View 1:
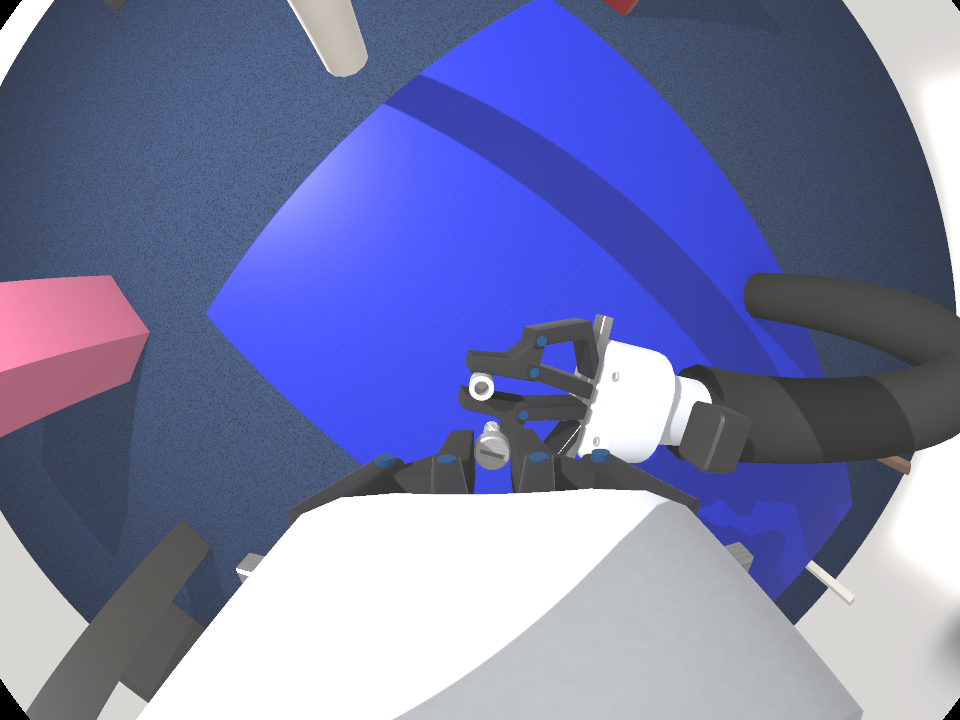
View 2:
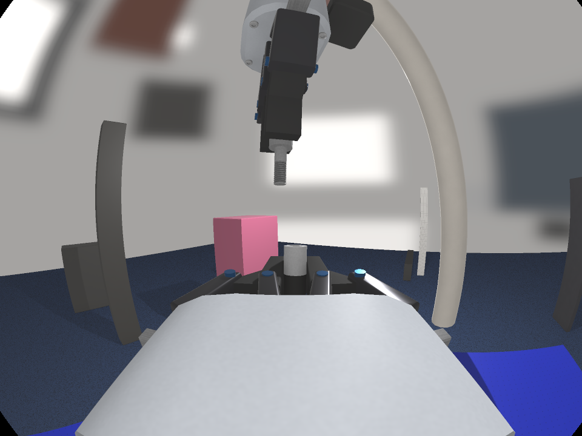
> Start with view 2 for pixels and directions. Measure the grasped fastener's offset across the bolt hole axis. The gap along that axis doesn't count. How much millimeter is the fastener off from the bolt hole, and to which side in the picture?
7.7 mm to the left
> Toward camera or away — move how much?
5.2 mm away from the camera.
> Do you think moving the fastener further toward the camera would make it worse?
Yes
